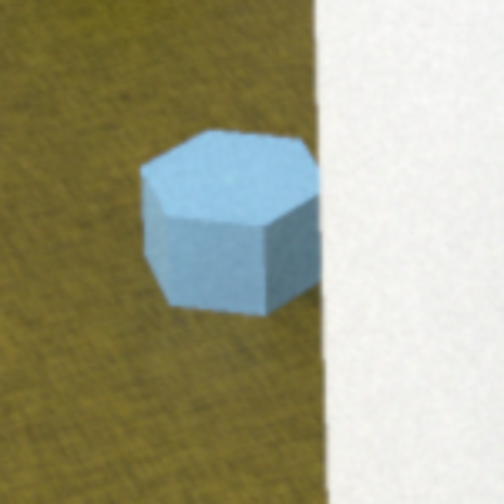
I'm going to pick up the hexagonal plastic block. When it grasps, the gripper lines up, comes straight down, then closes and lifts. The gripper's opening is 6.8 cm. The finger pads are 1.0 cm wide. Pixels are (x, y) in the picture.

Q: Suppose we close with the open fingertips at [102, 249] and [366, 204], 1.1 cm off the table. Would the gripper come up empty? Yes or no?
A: No
